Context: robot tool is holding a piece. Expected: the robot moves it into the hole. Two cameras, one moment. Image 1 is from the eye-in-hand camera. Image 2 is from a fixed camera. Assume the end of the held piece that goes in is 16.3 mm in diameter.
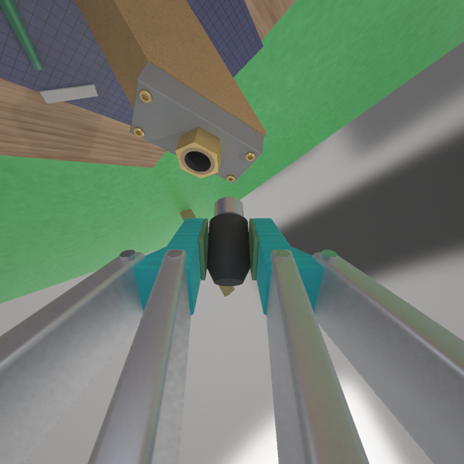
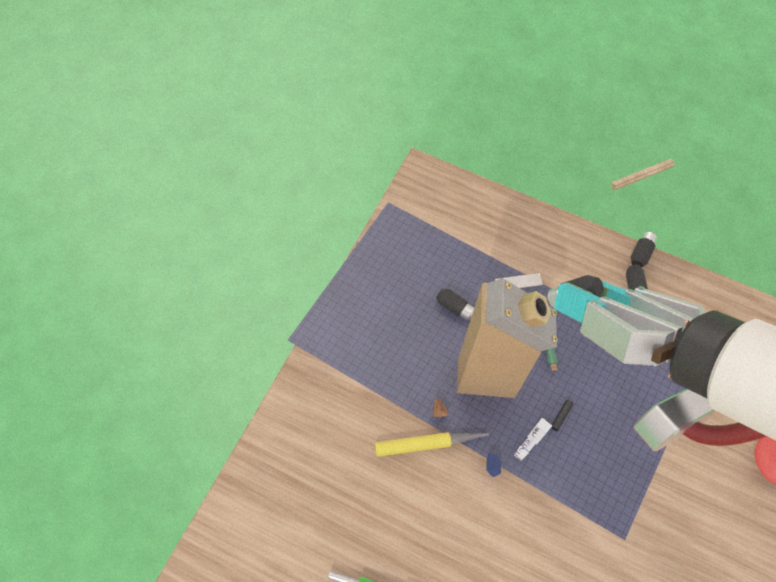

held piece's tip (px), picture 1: (228, 202)
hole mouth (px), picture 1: (197, 162)
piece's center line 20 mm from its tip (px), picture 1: (228, 234)
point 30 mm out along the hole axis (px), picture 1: (186, 201)
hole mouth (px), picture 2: (541, 307)
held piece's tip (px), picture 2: (552, 299)
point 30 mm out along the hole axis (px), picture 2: (571, 297)
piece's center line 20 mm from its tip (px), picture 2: (572, 293)
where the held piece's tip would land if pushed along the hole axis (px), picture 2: (526, 307)
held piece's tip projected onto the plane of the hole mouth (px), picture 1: (234, 169)
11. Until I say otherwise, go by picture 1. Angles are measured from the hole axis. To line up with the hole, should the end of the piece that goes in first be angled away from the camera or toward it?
toward
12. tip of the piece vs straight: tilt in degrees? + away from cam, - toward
+2°
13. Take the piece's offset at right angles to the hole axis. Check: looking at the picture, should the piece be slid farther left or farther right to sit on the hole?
Farther left
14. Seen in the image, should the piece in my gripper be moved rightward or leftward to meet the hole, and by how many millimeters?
Leftward, 22.8 mm
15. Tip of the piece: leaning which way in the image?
Left
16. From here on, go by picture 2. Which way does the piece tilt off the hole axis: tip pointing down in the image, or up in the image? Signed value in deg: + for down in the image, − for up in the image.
-1
